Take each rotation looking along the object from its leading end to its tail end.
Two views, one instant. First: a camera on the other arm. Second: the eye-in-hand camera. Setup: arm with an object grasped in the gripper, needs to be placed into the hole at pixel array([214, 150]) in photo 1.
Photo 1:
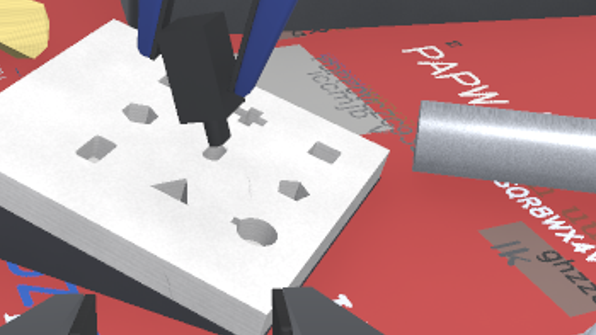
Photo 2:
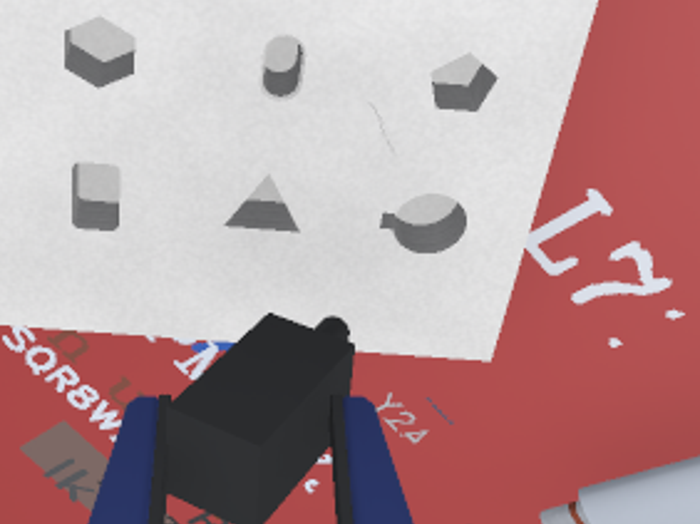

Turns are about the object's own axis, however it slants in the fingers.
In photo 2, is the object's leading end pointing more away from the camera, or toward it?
away
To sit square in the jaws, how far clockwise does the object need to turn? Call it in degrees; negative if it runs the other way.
3
